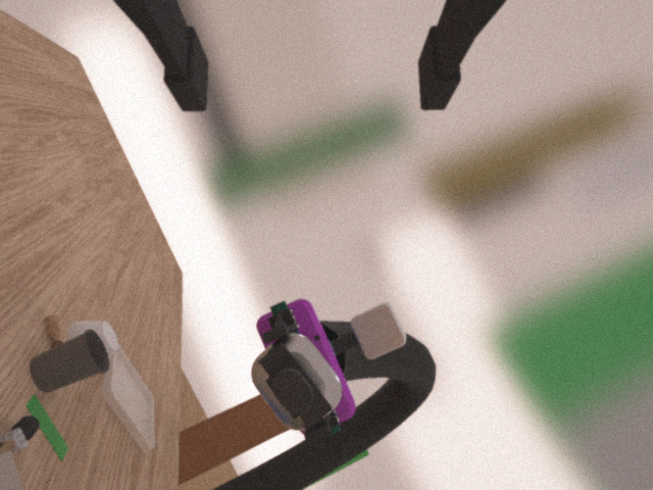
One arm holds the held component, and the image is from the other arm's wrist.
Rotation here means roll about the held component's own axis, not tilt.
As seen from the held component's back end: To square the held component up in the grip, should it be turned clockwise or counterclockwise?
Counterclockwise
